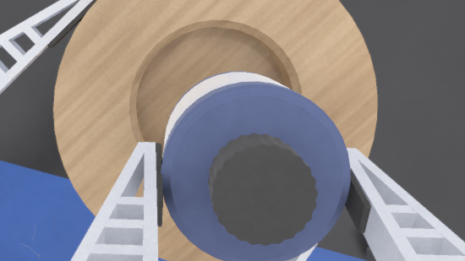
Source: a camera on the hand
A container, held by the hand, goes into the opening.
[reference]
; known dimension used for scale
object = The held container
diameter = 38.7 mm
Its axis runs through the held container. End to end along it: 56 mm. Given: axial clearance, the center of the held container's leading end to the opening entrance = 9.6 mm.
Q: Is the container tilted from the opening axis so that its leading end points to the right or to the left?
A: Right
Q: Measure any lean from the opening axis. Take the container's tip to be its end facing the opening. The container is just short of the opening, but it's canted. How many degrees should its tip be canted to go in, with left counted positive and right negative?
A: +3°
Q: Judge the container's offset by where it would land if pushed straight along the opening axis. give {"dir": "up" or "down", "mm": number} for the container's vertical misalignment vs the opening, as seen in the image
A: {"dir": "down", "mm": 8}
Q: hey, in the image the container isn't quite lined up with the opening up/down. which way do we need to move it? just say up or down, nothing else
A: up
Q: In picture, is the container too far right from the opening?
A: Yes
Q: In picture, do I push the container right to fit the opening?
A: No
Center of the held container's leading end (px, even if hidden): (235, 140)
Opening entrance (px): (215, 107)
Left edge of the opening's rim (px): (136, 107)
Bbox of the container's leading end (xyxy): [172, 78, 299, 201]
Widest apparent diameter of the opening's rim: 160 px
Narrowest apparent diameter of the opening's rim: 155 px
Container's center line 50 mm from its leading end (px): (259, 187)
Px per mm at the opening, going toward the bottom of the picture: 3.4
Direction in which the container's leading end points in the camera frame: [0.09, -0.16, 0.98]
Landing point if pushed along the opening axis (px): (230, 134)
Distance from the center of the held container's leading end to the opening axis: 9 mm
